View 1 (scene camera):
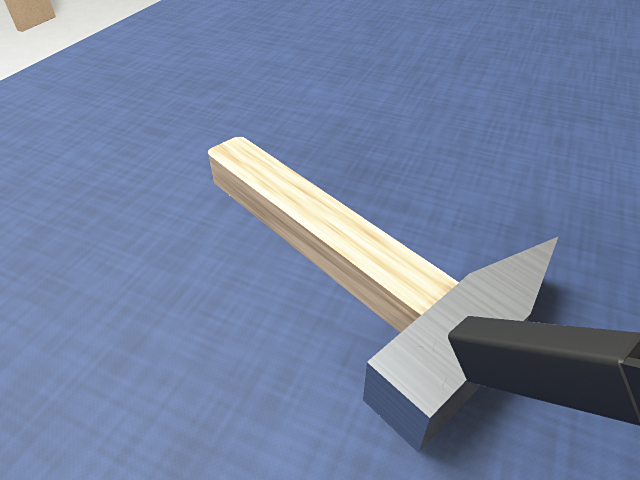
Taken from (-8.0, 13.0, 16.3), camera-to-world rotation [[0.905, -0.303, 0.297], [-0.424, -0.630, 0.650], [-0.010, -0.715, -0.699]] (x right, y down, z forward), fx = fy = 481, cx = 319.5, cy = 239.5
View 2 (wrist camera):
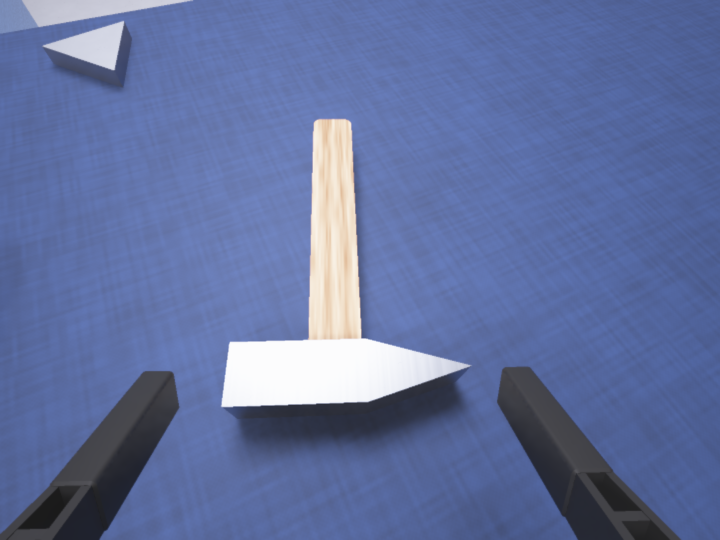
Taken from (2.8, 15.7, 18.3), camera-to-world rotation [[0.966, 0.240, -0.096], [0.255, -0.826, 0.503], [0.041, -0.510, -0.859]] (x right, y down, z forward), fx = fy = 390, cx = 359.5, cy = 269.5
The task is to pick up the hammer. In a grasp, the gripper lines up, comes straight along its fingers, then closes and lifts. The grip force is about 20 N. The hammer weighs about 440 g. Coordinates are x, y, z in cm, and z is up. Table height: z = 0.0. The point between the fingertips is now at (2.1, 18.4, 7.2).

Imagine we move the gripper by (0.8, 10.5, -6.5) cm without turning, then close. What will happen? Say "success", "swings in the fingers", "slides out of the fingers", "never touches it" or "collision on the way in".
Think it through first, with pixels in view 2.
Open fingertips: (326, 235) and (486, 236)
Their height above the table: 0.7 cm
Way in: a finger hits the hammer at (310, 262).
Answer: collision on the way in
